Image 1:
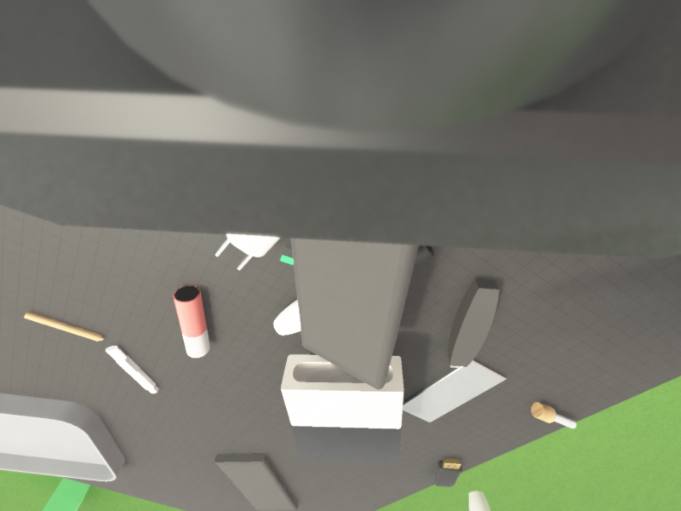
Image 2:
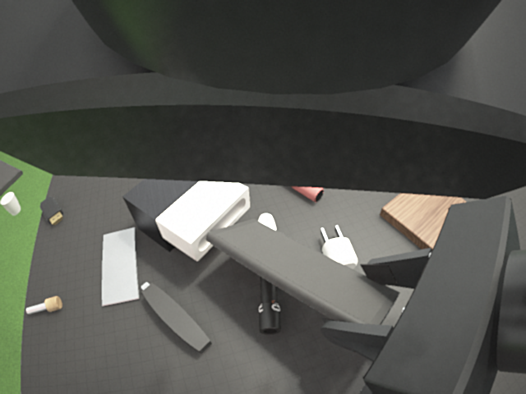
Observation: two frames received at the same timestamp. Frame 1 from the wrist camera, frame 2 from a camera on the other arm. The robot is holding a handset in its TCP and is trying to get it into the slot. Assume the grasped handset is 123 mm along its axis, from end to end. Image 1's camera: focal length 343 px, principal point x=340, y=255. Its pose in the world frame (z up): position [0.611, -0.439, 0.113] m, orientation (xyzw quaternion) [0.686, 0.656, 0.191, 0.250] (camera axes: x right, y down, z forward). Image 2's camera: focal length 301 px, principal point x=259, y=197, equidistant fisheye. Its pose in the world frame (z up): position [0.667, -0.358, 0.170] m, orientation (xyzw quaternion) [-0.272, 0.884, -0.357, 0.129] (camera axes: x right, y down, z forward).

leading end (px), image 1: x=342, y=361
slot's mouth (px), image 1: x=342, y=372
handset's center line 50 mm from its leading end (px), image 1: x=344, y=305
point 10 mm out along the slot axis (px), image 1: x=341, y=361
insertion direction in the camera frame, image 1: [0.07, 0.80, 0.59]
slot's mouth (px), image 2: x=223, y=223
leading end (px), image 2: x=232, y=229
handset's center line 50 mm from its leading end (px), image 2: x=286, y=260
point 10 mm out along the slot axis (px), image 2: x=233, y=229
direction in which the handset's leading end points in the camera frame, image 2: [-0.75, -0.35, 0.57]
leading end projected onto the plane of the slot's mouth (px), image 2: x=223, y=224
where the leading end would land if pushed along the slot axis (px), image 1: x=343, y=371
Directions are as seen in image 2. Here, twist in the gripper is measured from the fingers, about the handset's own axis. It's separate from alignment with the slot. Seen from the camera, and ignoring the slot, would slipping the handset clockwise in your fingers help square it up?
No
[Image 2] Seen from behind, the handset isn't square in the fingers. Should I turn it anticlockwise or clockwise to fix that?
anticlockwise
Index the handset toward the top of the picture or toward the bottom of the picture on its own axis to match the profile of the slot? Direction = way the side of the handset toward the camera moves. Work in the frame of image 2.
down
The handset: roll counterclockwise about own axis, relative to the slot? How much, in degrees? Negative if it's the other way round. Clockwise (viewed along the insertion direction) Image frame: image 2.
-28
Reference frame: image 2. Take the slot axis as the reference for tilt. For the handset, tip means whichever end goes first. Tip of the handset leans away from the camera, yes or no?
Yes
